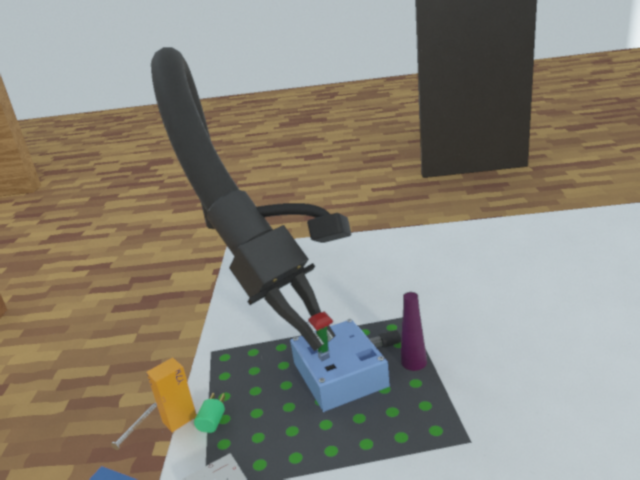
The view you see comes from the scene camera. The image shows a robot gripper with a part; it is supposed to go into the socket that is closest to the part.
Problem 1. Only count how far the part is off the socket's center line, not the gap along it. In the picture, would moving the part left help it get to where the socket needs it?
No
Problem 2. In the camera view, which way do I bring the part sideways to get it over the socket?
To the right
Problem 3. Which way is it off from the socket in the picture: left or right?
Left
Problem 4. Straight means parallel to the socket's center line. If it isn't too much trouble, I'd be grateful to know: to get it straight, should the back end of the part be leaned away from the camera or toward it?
Away
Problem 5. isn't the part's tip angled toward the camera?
no
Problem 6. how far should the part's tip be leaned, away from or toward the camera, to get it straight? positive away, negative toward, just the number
-6.4°
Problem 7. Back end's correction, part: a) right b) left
b
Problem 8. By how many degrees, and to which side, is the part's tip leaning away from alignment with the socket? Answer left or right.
2.0 degrees, left
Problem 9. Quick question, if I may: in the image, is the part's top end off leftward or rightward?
It is off 2.0° rightward.
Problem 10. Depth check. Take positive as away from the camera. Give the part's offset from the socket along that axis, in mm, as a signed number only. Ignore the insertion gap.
+4.6
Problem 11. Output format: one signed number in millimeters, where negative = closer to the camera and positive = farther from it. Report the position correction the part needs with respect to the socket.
-4.6
